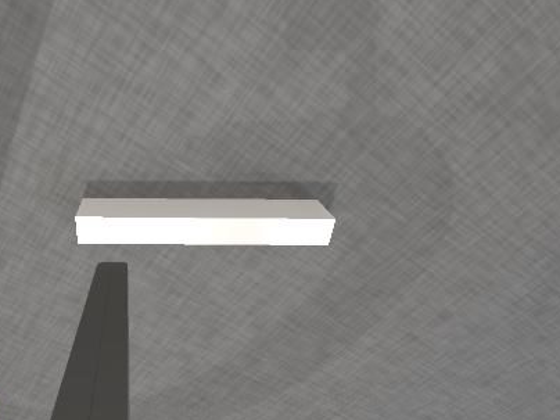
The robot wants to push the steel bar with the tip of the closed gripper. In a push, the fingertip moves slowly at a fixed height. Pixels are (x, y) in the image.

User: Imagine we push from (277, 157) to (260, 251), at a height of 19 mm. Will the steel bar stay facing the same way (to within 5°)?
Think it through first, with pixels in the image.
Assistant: In the image, it goes mostly down.
The center of mass is at (201, 220).
The push's line passes right of the center of mass.
Pushing down, right of the center of mass, turns it clockwise.
Answer: No
